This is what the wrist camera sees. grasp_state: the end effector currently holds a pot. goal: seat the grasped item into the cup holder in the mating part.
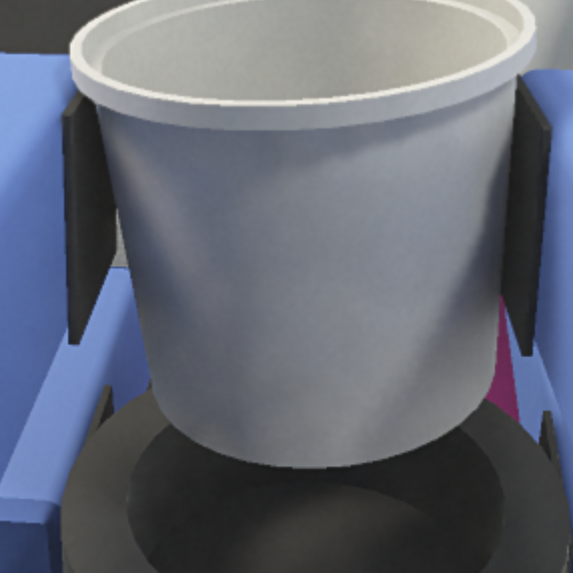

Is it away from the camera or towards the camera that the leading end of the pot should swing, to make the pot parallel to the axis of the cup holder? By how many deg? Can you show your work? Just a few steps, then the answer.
If it were straight, the pot would be seen about 58° from end-on
It's seen about 58° from end-on
Its rear end leans 58 - 58 = 0°
Answer: 0°
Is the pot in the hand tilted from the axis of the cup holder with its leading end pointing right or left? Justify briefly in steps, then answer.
Leading end at (323, 358)
30 mm back along its center line: (305, 76)
If it were straight, that would be at (333, 75)
The difference has a component of 27.6 px left
At about 10.83 px/mm, that's 27.6 / 10.83 = 2.5 mm
Its rear end leans asin(2.5 / 30) = 5° that way, so its leading end points right
Answer: Right
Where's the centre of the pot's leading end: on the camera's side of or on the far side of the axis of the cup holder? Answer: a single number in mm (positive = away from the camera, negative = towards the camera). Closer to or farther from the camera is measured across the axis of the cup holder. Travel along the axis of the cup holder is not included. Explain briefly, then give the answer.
Leading end at (323, 358), cup holder at (316, 487)
Gap along the axis ≈ 12.0 mm
Pushed straight in, it lands at (319, 459)
Its miss has a component of 28.2 px away from the camera
Scale that way ≈ 6.33 px/mm
Offset = 28.2 / 6.33 = 4.5 mm
Answer: 4.5
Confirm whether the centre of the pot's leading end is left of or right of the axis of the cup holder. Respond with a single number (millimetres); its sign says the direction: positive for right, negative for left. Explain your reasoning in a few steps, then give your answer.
Leading end at (323, 358), cup holder at (316, 487)
Gap along the axis ≈ 12.0 mm
Pushed straight in, it lands at (319, 459)
Its miss has a component of 2.1 px right
Scale that way ≈ 9.81 px/mm
Offset = 2.1 / 9.81 = 0.2 mm
Answer: 0.2
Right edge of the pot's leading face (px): (493, 352)
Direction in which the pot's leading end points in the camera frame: [0.05, 0.95, 0.32]
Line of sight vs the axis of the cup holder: 52°
